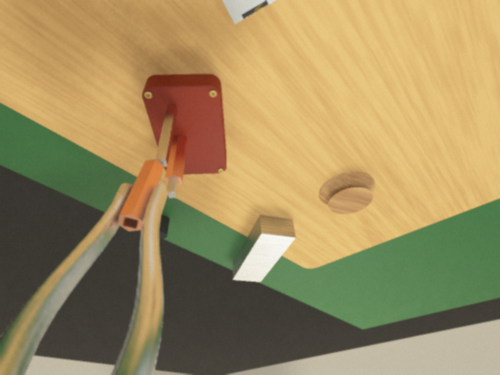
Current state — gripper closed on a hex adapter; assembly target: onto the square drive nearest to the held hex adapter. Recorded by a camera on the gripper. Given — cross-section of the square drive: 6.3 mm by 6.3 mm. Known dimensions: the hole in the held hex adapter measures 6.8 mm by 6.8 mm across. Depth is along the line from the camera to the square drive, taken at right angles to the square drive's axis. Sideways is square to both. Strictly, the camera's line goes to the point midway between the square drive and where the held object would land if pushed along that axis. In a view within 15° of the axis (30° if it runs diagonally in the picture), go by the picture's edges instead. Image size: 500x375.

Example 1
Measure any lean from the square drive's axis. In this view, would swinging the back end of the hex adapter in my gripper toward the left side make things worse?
Yes

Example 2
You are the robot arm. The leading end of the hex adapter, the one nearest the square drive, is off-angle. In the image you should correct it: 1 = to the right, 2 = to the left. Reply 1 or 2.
2

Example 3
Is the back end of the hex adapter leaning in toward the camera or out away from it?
toward

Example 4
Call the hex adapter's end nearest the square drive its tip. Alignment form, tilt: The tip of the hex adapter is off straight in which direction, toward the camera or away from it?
The tip is off straight by 8° away from the camera.

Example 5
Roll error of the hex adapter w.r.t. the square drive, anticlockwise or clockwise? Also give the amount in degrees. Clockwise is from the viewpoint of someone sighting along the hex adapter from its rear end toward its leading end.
Clockwise, 21 deg

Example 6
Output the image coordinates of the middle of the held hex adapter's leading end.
(153, 167)

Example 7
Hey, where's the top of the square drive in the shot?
(161, 164)

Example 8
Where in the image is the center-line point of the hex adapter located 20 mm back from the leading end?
(144, 188)

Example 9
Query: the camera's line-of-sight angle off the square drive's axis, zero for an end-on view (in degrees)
46 deg

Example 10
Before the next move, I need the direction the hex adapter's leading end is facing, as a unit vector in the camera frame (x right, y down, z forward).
[0.00, -0.64, 0.76]

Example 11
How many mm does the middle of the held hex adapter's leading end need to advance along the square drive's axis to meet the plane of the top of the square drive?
3.0 mm

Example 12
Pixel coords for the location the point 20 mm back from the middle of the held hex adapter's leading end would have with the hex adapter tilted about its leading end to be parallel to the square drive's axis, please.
(148, 192)

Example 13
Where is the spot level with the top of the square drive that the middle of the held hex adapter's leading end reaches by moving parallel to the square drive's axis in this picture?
(154, 163)

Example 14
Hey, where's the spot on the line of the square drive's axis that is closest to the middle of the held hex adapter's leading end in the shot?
(160, 167)

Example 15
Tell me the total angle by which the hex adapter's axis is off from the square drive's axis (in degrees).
10 deg
